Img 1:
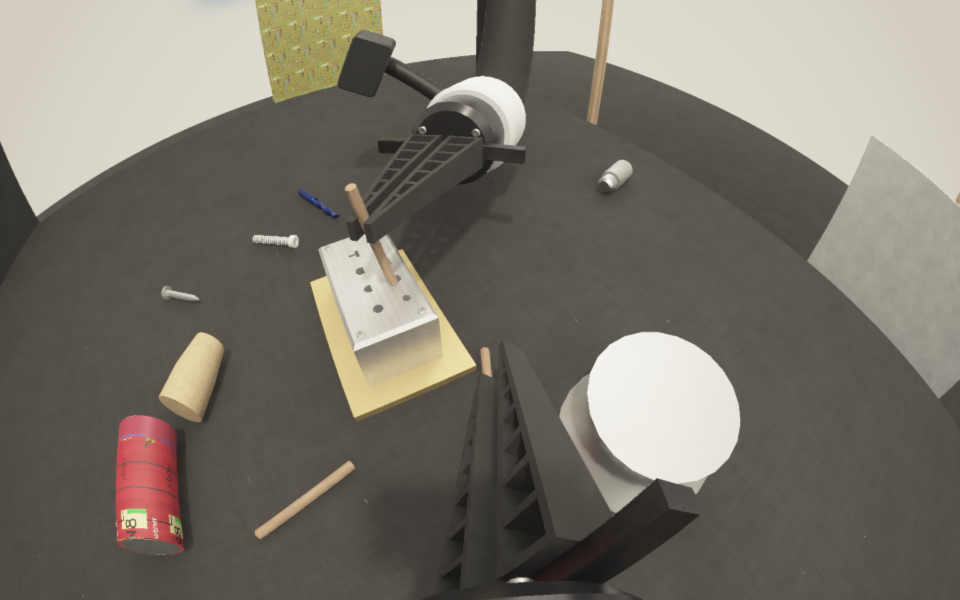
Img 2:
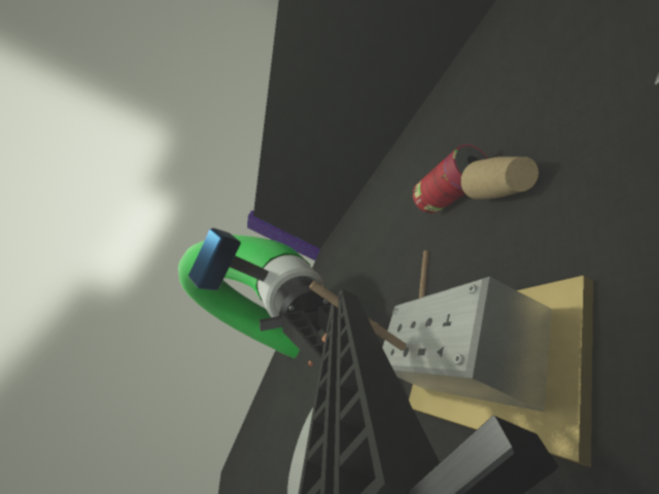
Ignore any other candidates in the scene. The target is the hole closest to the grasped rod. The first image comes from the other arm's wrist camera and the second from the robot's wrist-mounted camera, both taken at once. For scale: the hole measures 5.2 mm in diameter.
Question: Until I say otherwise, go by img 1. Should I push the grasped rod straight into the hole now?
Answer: Not yet. Swing the grasped rod's rear end 9 deg to the right and 4 deg away from the viewer, pivoting on its tip. Shift the grasped rod 1.7 mm to the right and 2.6 mm away from the viewer. Then guide it straight in.
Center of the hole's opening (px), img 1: [395, 278]
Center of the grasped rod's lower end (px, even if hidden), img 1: [393, 282]
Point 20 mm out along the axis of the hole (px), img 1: [389, 246]
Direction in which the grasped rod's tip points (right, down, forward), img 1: [0.12, 0.59, 0.79]
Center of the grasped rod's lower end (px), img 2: [404, 347]
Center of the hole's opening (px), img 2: [405, 352]
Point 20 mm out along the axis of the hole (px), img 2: [370, 335]
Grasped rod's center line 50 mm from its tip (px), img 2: [322, 291]
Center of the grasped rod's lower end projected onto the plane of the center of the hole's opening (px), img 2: [404, 347]
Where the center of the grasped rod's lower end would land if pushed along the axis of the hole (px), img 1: [393, 283]
